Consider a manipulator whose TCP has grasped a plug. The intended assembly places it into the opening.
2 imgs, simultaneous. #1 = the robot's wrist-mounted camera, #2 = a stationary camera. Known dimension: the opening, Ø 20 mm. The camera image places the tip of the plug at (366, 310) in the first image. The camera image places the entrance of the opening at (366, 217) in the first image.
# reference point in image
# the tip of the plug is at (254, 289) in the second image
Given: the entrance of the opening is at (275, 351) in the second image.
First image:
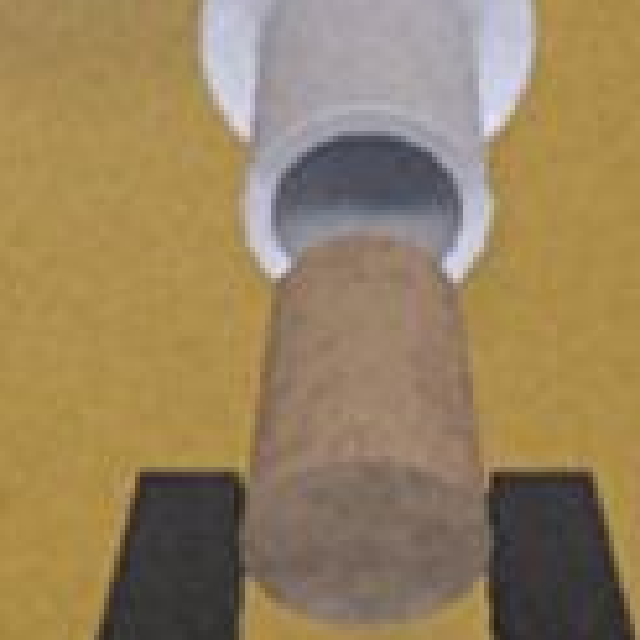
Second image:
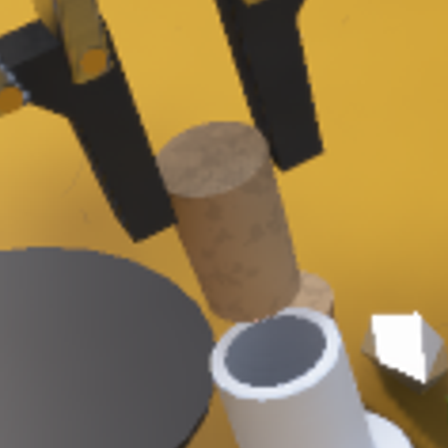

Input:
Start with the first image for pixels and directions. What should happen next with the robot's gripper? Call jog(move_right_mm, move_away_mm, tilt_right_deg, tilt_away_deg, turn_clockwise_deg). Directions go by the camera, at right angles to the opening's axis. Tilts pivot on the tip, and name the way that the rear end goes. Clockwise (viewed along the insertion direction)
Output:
jog(0.1, 0.1, 0, -1, 0)
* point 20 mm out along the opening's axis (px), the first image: (366, 344)
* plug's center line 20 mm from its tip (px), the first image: (366, 459)
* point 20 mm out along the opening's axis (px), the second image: (247, 269)
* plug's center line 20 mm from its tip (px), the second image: (225, 204)
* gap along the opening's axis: 15.2 mm
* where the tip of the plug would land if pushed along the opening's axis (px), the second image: (274, 350)
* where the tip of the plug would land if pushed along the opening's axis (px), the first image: (366, 216)
